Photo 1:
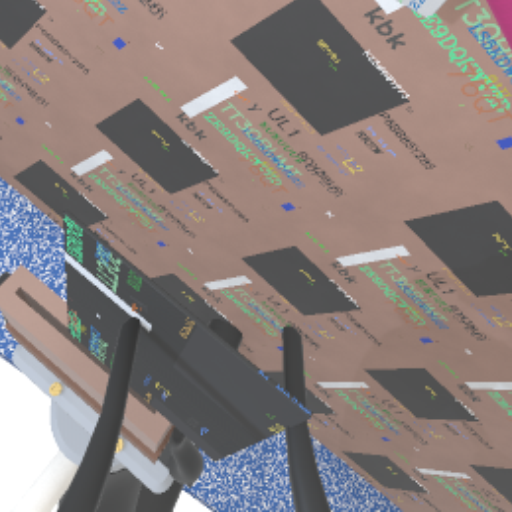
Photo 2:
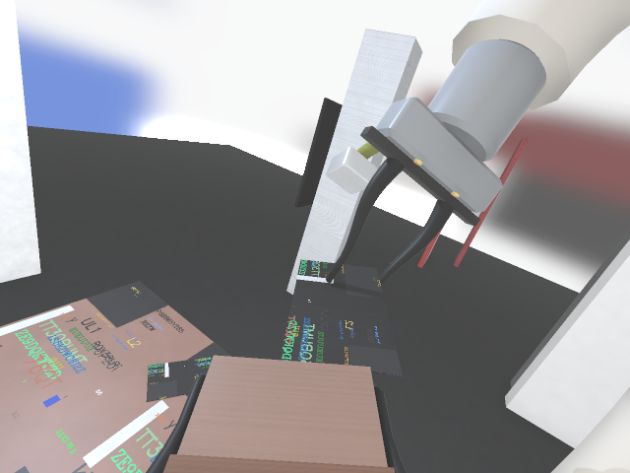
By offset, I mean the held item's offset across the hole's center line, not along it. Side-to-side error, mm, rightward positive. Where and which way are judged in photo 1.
18 mm
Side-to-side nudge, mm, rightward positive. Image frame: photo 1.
-18 mm
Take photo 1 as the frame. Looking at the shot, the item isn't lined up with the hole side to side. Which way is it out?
Right
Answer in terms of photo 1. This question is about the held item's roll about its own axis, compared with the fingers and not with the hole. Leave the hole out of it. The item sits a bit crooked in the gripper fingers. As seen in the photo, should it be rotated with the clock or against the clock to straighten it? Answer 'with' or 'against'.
against
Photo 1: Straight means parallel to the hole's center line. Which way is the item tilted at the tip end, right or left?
Left
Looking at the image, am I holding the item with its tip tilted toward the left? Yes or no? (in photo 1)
Yes
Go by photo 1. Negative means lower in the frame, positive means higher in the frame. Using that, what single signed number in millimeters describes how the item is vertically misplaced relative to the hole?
-11 mm
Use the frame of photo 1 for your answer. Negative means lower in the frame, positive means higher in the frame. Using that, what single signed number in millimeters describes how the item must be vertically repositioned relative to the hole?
+11 mm
